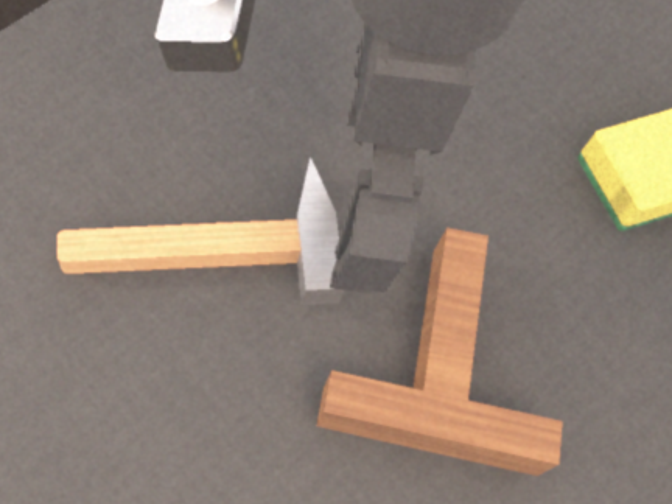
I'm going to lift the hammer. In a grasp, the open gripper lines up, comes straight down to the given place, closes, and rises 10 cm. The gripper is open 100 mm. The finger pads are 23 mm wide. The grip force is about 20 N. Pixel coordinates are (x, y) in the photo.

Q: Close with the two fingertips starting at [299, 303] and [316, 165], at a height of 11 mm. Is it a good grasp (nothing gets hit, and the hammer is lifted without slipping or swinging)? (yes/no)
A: yes
